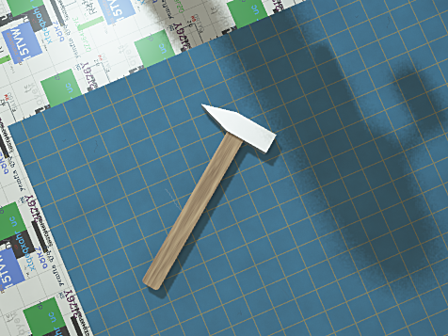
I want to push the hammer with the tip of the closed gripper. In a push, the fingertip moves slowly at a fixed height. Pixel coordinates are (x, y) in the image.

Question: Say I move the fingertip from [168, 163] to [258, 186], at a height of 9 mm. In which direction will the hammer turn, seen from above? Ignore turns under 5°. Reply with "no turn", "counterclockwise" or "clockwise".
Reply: counterclockwise

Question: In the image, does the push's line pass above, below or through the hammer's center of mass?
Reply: Below it

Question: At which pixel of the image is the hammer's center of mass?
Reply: [236, 139]

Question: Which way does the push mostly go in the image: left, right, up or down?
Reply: right
